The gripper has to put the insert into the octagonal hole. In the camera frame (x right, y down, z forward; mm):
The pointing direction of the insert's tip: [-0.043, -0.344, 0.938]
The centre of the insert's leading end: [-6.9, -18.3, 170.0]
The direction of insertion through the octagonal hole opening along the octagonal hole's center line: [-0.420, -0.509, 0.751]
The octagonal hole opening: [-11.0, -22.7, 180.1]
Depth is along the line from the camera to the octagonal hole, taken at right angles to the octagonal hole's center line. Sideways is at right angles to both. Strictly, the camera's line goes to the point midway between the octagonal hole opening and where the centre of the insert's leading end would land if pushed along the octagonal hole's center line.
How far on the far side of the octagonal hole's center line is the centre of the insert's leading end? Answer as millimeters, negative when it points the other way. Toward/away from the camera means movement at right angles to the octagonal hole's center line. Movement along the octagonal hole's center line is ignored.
-2.2
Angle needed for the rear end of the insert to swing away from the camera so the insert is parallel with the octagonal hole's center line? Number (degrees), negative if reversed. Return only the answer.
25
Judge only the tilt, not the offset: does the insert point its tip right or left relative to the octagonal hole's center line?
Right
